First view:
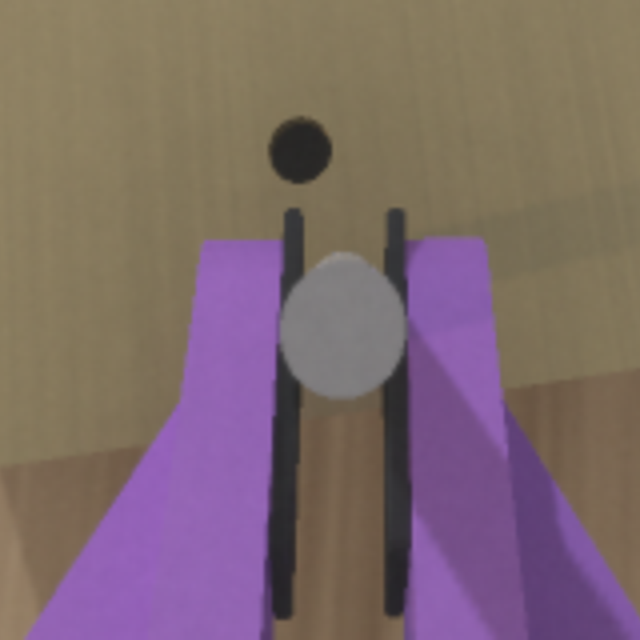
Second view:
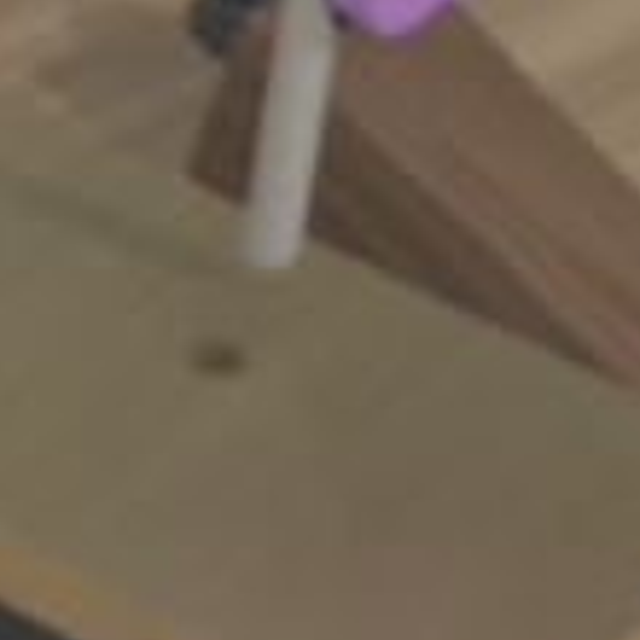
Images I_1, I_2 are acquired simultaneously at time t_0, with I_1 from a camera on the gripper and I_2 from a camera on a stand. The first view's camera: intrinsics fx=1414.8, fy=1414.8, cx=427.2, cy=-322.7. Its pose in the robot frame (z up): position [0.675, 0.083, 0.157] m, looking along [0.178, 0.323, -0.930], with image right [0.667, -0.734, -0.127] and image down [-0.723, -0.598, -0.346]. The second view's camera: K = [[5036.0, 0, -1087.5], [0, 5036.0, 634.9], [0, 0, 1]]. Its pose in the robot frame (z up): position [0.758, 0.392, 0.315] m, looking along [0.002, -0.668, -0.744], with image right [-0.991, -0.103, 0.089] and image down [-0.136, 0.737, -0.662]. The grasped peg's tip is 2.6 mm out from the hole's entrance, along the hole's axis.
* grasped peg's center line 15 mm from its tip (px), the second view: [293, 108]
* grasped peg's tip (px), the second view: [267, 265]
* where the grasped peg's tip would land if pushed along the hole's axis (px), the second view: [262, 291]
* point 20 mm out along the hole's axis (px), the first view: [290, 130]
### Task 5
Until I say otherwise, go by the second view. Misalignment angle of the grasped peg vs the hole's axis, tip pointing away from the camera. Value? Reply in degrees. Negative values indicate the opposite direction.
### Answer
0
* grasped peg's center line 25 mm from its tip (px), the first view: [343, 296]
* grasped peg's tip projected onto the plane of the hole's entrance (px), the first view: [343, 282]
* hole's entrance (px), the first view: [300, 150]
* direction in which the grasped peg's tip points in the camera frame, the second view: [0.04, 0.76, 0.65]
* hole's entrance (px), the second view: [215, 357]
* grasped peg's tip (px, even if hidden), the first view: [343, 283]
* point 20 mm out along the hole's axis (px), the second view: [250, 147]
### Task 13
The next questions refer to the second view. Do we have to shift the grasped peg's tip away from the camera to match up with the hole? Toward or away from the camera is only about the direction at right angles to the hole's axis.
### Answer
no
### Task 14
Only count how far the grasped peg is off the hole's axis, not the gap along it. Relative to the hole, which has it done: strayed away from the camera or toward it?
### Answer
away
